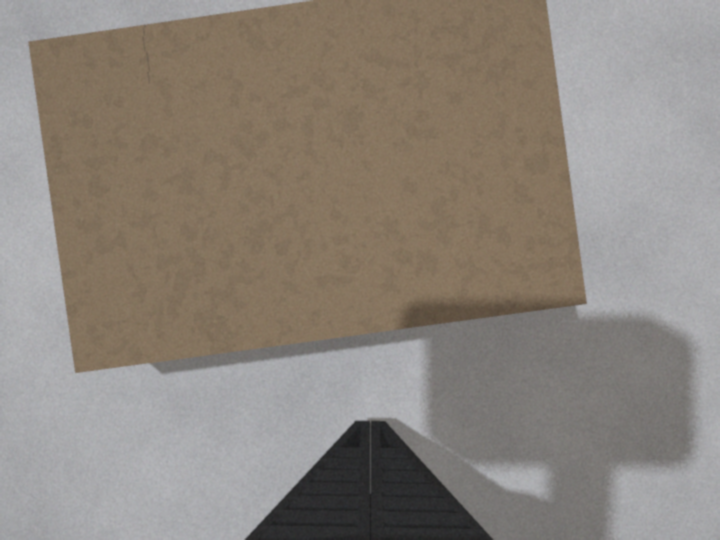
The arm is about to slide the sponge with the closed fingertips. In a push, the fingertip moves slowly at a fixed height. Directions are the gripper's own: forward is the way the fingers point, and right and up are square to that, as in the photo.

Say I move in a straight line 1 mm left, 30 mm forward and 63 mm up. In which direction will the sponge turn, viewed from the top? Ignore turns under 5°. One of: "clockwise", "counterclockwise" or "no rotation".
counterclockwise
